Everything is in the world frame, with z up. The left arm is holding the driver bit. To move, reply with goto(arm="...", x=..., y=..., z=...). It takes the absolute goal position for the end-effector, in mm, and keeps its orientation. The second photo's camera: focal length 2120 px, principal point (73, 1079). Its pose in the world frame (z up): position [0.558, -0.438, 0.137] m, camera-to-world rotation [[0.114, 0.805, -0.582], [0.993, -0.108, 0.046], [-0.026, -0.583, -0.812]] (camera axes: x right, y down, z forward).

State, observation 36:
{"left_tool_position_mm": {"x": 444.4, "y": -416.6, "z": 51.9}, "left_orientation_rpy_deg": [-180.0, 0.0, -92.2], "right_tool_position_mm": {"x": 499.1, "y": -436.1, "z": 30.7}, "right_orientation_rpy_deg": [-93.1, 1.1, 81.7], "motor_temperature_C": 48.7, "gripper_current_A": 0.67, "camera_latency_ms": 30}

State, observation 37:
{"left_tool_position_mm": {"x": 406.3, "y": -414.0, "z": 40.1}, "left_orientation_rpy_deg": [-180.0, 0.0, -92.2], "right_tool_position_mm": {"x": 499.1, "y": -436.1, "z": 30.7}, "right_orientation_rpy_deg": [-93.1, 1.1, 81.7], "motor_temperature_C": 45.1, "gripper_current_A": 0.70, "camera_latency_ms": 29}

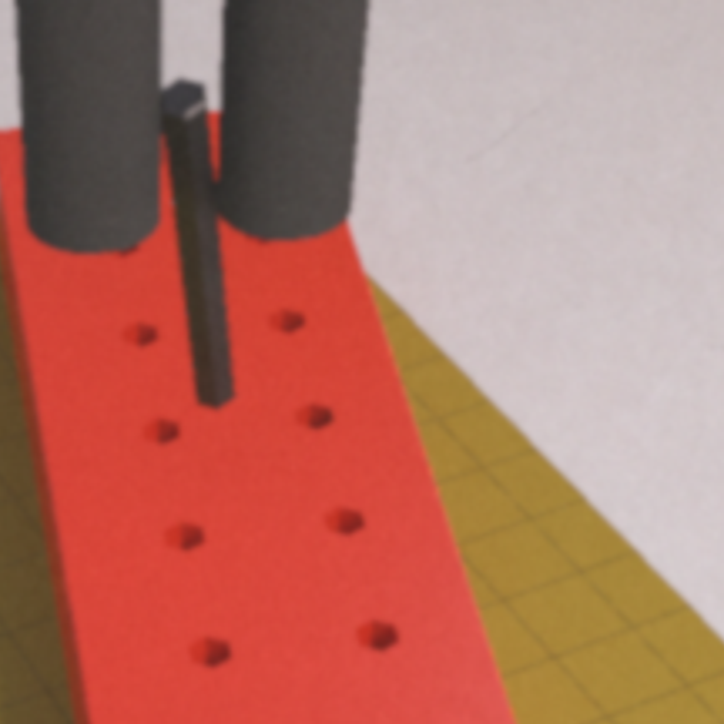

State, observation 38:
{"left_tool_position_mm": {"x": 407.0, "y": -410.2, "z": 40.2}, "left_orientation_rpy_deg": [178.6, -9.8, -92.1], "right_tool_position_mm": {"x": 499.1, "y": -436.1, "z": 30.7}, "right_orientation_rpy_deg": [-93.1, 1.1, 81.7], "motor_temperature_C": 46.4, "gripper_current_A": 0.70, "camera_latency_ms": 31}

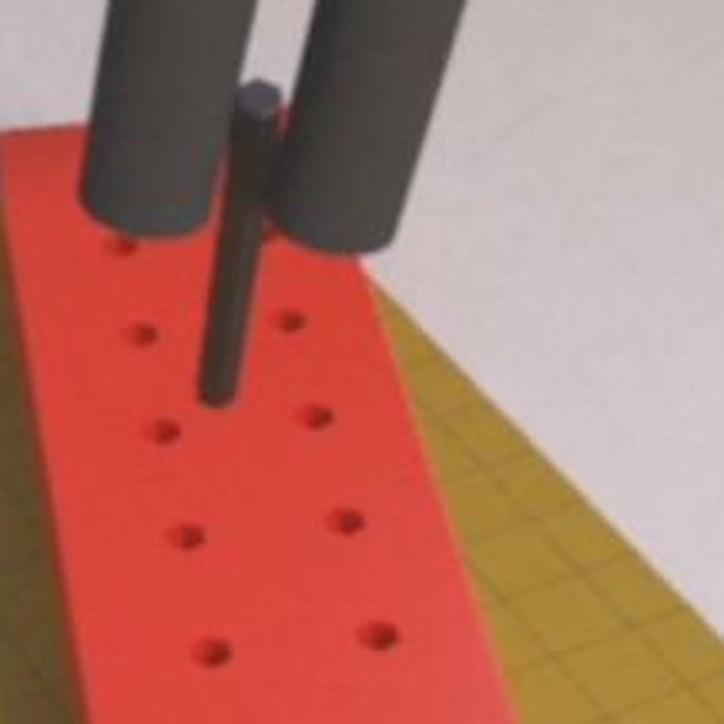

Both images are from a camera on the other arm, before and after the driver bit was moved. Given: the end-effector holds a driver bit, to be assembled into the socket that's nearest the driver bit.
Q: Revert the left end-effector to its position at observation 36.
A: goto(arm="left", x=444.4, y=-416.6, z=51.9)
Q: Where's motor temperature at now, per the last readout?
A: 46.4 C
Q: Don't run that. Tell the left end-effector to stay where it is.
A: goto(arm="left", x=407.0, y=-410.2, z=40.2)
